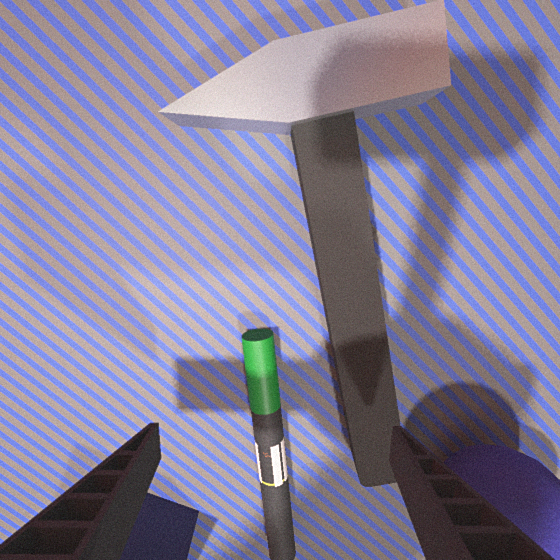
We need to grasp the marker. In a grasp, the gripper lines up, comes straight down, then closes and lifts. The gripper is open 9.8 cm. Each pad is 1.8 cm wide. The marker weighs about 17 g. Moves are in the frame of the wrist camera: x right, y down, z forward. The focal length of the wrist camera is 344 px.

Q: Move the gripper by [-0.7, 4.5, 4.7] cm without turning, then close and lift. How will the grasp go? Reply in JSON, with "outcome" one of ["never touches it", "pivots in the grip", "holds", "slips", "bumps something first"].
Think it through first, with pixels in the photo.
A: Open fingertips: [177, 480] and [352, 483]
Their height above the table: 0.8 cm
Way in: clear.
The fingers overlap it by 0.8 cm from their tips.
Width at the pads: 1.6 cm
Once gripped, the pads press on it head-on.
Weight: about 17 g
Center of mass: [271, 452], 2.0 cm horizontally from the middle of where it's gripped
The pads can hold that.
Answer: {"outcome": "holds"}

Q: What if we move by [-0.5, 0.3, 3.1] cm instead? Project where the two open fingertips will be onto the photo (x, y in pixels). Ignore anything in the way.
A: [171, 418] and [361, 421]

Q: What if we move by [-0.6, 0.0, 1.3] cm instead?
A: [156, 427] and [369, 430]
